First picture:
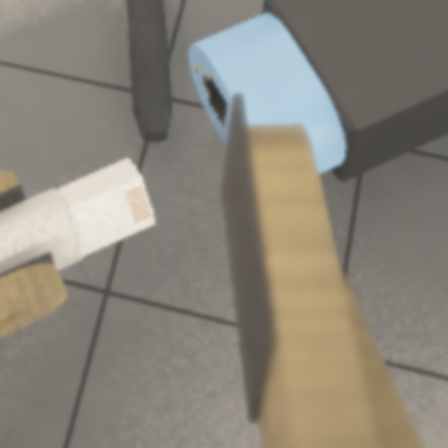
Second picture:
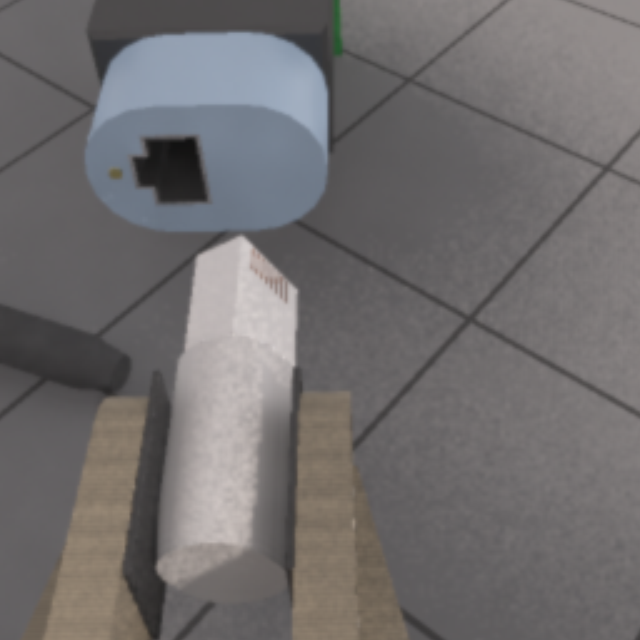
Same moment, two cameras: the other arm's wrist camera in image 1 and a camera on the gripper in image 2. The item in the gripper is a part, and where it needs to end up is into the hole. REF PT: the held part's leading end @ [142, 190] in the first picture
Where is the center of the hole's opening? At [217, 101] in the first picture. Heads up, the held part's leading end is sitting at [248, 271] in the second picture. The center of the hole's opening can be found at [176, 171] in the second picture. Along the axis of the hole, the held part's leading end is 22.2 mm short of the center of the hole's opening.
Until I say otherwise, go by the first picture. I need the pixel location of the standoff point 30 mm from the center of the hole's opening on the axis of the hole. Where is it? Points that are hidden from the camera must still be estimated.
[81, 161]
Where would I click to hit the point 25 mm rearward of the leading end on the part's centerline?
[21, 244]
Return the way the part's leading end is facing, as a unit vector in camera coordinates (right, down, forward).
[0.91, -0.37, 0.17]
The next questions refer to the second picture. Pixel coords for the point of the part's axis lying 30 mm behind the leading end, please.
[230, 491]
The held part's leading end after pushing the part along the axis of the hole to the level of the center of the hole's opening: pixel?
[257, 152]
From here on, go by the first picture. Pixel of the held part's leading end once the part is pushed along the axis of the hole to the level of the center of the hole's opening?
[246, 143]
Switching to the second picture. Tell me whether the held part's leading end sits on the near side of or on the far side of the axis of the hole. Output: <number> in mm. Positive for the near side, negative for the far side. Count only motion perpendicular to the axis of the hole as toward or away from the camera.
5.4
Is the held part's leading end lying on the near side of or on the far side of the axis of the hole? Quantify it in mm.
near side, 5.4 mm
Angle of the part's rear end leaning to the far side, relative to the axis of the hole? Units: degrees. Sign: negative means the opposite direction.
0
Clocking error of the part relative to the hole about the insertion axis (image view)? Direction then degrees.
CCW 30 deg
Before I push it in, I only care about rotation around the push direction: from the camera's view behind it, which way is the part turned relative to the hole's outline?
Counterclockwise
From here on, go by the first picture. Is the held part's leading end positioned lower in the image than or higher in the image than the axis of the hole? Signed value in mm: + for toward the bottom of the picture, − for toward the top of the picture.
9.7
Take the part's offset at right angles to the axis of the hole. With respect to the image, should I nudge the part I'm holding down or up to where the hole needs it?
up
